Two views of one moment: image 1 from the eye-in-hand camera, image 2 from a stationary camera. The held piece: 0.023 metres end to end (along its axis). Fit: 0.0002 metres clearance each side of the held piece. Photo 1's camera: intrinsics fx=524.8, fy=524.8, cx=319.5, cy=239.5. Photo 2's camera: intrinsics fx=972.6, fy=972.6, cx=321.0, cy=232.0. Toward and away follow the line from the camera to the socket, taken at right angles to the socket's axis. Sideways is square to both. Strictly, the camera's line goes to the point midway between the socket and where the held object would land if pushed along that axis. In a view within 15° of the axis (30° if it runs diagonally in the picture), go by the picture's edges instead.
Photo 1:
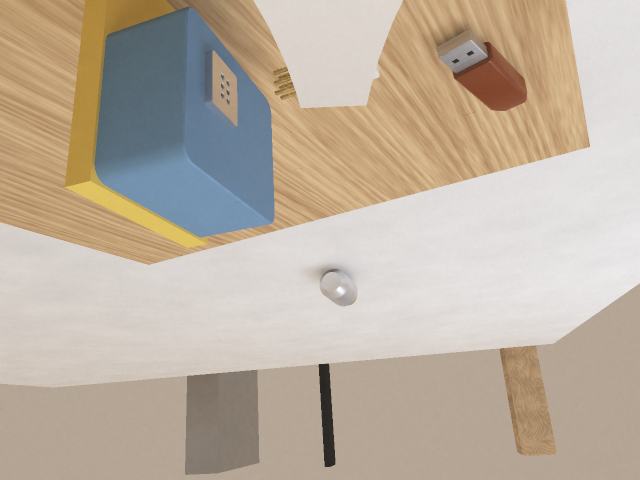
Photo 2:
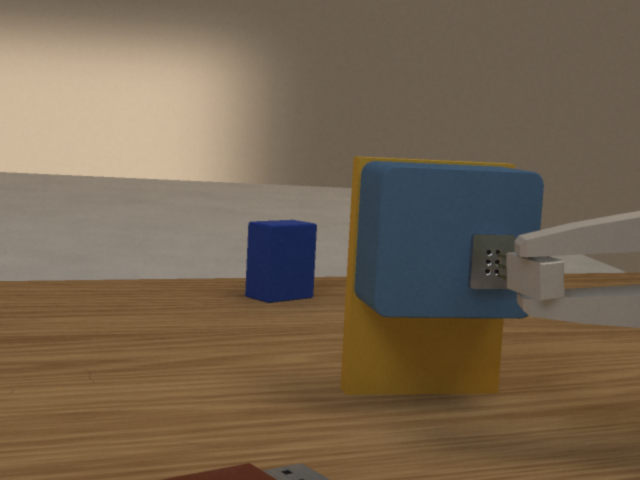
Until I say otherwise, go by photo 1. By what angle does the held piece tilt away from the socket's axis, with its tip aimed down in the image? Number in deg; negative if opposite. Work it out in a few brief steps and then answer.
Tip at (277, 85)
10 mm back along its center line: (316, 72)
If it were straight, that would be at (318, 74)
The difference has a component of 2.9 px up in the image
At about 4.71 px/mm, that's 2.9 / 4.71 = 0.6 mm
Its tail end leans asin(0.6 / 10) = 3° that way, so its tip points down in the image
Final answer: 3

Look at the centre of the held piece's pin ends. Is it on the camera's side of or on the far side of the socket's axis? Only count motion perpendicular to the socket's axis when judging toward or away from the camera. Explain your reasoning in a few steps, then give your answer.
Photo 1: tip at (277, 85), socket at (225, 89)
Photo 2: tip at (503, 264), socket at (493, 262)
Let g be the gap along the axis, d the offset away from photo 1's camera, and s the offset downward in photo 1
s ≈ 2.4 mm
In photo 1 it looks 11.5 mm out along the axis: 0.92 g + 0.4 d = 11.5
In photo 2 it looks -0.5 mm across the axis (down is positive): 0.85 d - 0.53 s = -0.5
Solving: g = 12.1 mm, d = 0.9 mm
Final answer: far side
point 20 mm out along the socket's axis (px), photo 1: (305, 66)
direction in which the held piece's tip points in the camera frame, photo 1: [-0.90, 0.19, 0.38]
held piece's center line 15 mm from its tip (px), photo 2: (534, 274)
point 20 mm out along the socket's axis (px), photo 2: (524, 275)
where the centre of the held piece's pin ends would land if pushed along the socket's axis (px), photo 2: (485, 257)
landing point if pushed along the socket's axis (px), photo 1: (230, 98)
